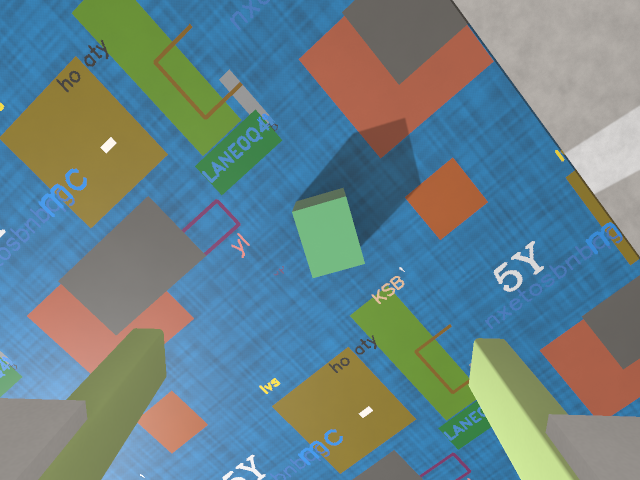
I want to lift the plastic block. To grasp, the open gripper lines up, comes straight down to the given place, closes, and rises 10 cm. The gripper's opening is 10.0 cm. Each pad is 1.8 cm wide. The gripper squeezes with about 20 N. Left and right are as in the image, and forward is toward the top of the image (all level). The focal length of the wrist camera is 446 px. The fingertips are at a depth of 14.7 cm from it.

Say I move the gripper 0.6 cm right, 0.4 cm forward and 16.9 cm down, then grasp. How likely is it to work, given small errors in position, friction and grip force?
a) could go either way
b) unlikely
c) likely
c

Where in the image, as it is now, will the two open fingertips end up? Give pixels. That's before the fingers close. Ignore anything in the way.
(258, 228) and (402, 232)

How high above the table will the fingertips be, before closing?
0.9 cm

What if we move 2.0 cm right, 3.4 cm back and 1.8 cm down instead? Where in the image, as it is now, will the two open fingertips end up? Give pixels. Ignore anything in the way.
(242, 410) and (501, 418)

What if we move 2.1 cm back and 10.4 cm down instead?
(232, 295) and (408, 300)
